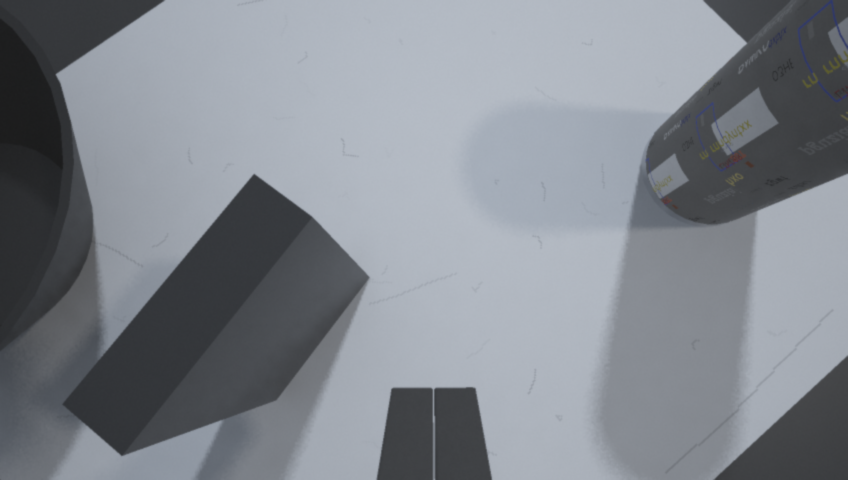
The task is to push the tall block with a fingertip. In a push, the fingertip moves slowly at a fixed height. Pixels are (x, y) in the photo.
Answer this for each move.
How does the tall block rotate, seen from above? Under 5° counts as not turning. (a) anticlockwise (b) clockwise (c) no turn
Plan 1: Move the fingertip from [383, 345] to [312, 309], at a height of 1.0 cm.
a
